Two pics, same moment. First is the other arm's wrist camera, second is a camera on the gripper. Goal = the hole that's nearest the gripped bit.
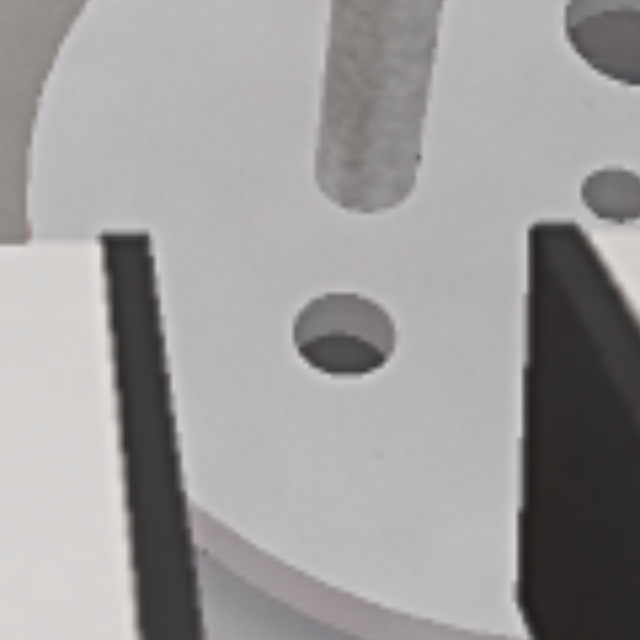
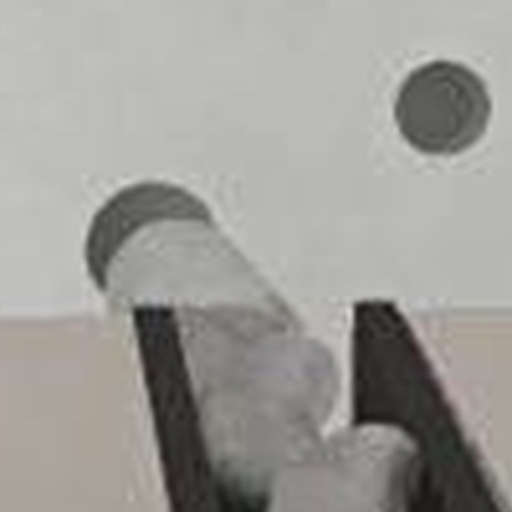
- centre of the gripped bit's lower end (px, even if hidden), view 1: (364, 178)
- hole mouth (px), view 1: (344, 334)
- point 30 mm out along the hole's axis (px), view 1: (368, 146)
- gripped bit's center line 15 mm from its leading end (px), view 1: (377, 74)
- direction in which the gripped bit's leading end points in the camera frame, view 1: [0.01, 0.59, 0.81]
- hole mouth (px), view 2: (153, 250)
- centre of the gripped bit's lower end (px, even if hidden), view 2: (176, 289)
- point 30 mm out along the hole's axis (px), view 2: (181, 298)
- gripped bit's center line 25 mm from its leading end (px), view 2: (207, 342)
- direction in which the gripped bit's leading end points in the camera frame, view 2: [0.00, -0.15, 0.99]
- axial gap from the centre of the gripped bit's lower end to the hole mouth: 25.2 mm
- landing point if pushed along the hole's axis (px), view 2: (153, 250)
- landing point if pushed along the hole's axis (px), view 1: (344, 334)
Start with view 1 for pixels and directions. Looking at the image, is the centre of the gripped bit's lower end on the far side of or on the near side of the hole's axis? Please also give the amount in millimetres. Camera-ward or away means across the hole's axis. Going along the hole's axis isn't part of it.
0.0 mm
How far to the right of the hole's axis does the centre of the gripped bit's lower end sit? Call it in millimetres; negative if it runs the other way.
0.0
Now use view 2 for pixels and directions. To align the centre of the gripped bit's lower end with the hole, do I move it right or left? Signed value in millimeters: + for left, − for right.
0.0
